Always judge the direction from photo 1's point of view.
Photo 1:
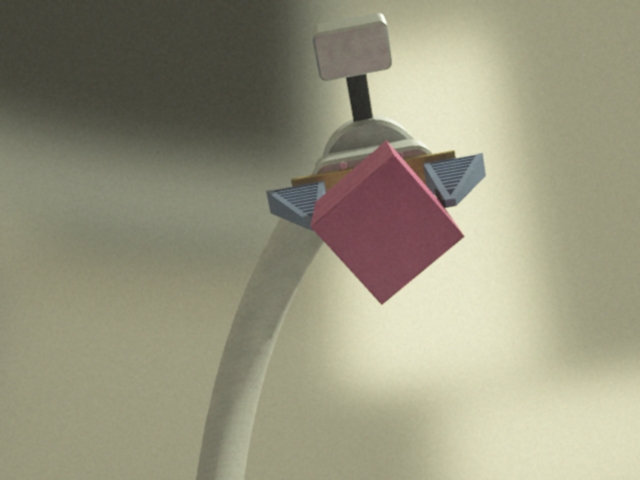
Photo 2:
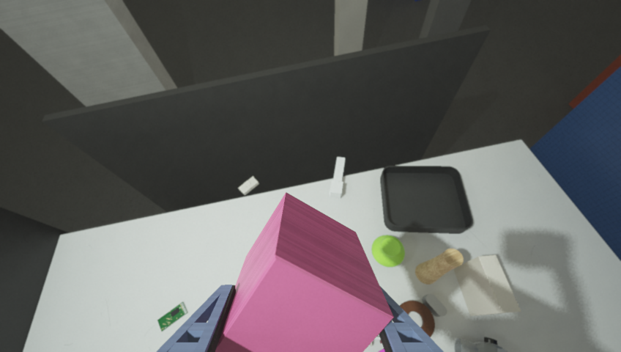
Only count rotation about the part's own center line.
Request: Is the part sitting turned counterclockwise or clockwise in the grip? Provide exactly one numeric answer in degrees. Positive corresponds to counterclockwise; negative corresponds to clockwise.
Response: 31
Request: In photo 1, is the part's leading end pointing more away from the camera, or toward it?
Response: Toward
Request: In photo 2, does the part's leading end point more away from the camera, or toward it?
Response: Away
